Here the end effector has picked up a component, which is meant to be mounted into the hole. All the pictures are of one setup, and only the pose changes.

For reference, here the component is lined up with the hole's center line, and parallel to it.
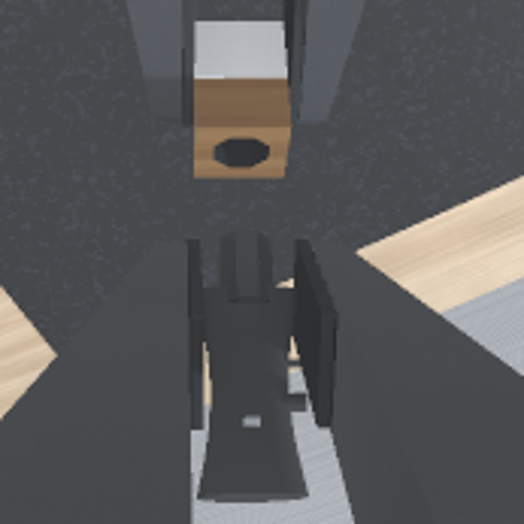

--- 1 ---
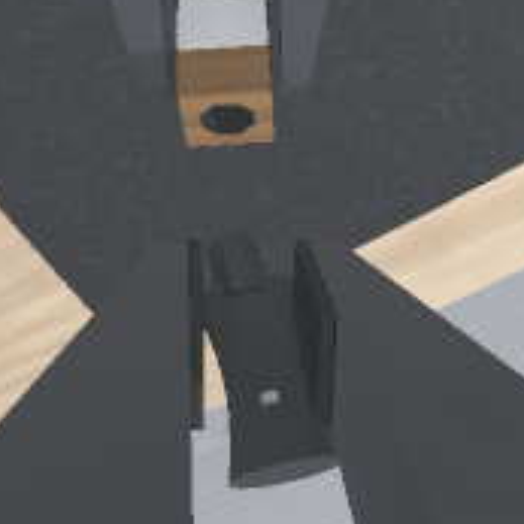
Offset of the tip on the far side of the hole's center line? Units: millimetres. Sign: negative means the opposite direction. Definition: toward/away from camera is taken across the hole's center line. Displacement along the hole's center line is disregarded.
0.4
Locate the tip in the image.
(232, 248)

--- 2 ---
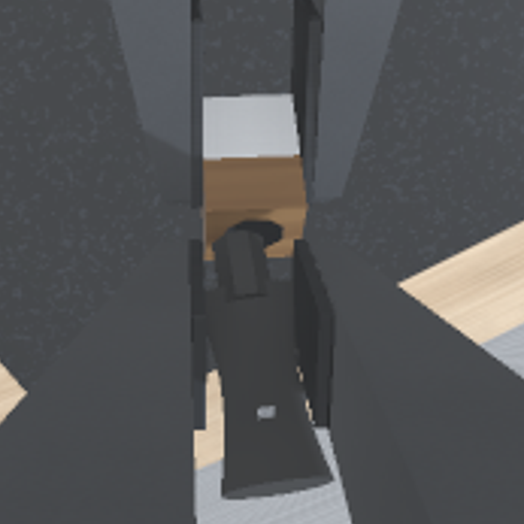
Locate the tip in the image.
(237, 244)

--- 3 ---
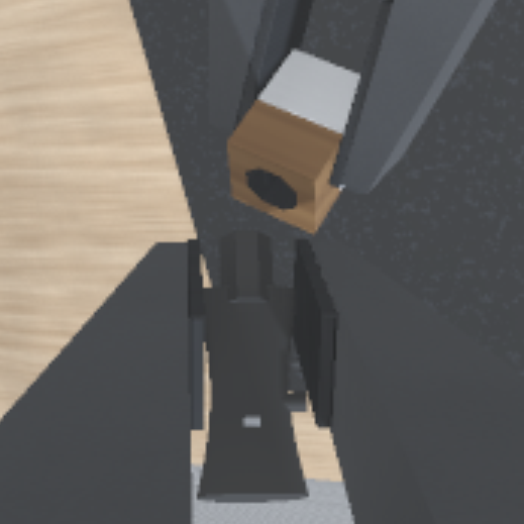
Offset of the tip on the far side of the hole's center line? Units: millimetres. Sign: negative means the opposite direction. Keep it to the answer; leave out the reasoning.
3.4
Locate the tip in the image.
(244, 241)

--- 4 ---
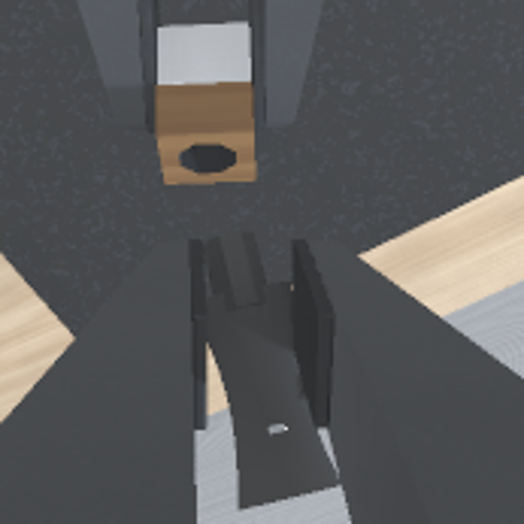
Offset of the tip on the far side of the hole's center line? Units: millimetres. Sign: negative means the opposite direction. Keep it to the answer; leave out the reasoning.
-0.2
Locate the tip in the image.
(227, 240)

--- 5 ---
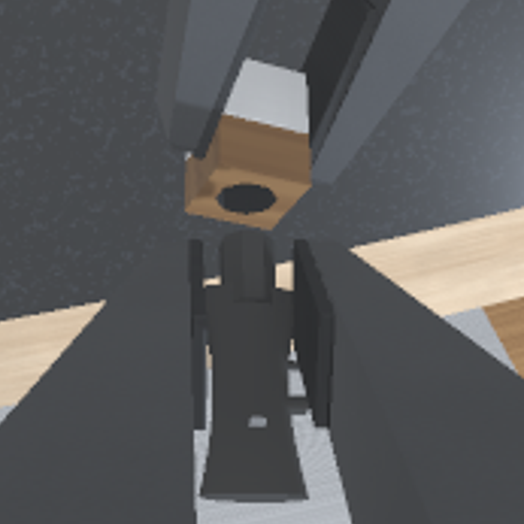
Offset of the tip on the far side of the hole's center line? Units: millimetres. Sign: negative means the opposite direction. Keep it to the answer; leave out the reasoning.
1.7
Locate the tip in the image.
(245, 241)

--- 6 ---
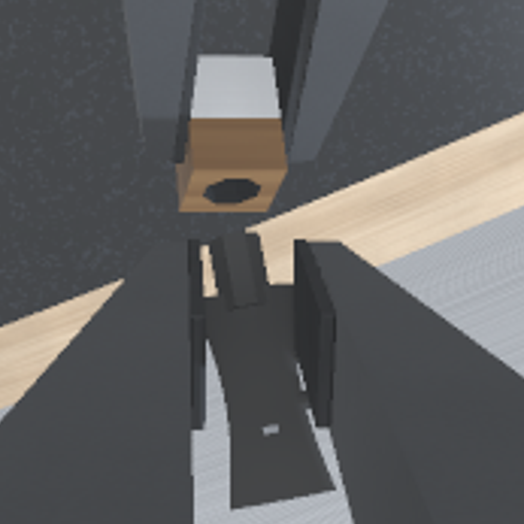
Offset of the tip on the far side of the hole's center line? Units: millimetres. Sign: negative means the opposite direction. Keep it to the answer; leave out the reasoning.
-7.0
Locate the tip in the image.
(233, 239)

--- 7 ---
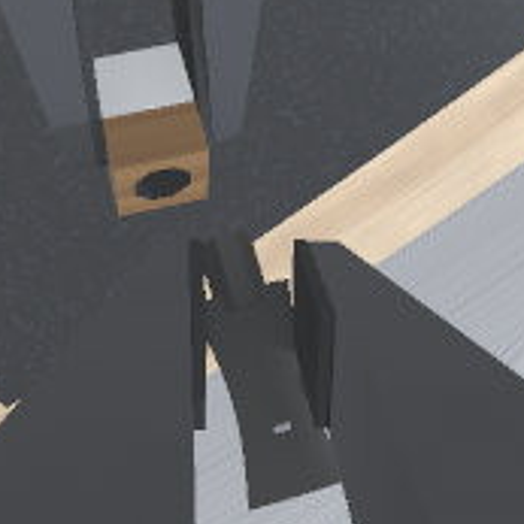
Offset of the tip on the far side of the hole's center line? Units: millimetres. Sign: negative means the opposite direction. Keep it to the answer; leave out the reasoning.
-1.8
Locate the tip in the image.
(223, 240)
